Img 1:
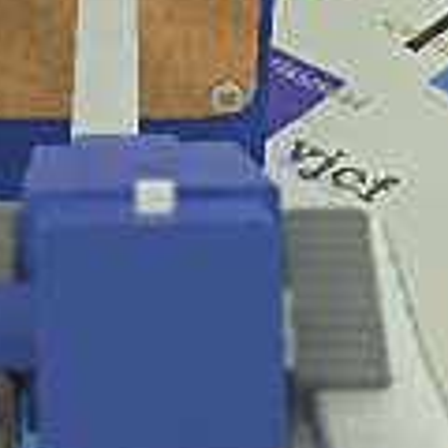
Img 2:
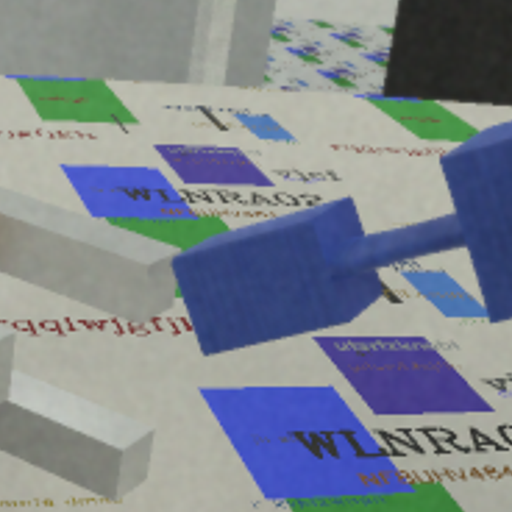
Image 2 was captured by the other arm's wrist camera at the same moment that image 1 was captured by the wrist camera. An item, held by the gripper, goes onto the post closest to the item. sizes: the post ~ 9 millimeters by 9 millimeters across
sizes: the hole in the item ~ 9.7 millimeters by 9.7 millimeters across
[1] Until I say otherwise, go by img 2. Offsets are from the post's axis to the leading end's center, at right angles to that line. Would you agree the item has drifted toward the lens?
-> No

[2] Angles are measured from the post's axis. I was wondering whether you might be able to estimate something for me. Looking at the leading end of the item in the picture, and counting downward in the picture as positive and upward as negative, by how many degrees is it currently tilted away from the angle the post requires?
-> +29°

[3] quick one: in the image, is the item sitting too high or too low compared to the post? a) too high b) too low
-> a

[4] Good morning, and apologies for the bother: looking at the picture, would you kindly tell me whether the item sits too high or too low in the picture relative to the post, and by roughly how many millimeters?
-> Too high, by 1 mm

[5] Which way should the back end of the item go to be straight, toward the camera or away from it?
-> Away from the camera, by 12°.
